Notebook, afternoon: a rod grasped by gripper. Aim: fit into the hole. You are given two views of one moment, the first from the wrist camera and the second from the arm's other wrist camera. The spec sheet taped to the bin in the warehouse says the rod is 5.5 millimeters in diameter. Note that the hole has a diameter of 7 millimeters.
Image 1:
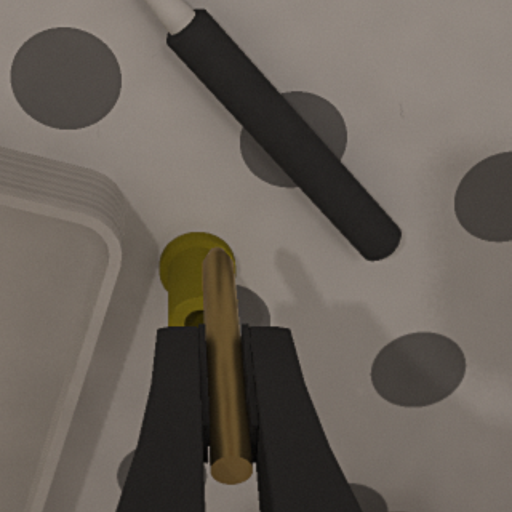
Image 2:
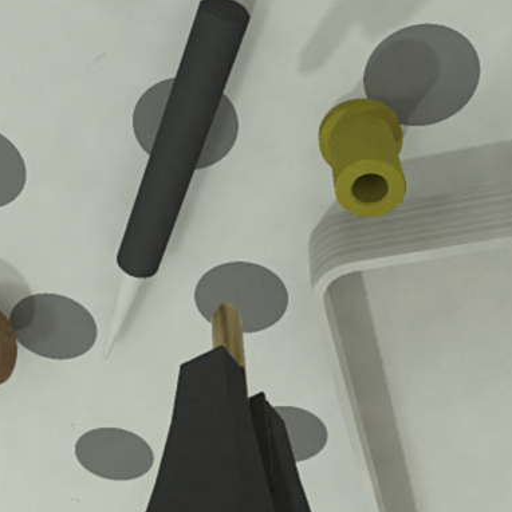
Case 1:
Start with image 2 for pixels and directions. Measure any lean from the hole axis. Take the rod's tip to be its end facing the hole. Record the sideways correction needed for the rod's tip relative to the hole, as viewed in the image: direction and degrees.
Right, 5°
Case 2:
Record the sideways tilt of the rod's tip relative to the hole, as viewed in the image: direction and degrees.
Left, 5°
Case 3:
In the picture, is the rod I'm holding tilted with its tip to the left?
Yes
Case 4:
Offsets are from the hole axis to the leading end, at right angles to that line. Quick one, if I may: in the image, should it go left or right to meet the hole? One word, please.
right
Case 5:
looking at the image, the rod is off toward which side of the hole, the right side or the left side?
the left side
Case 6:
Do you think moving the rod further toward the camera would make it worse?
No
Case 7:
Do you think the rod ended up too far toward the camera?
No
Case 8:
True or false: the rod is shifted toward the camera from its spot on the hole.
False
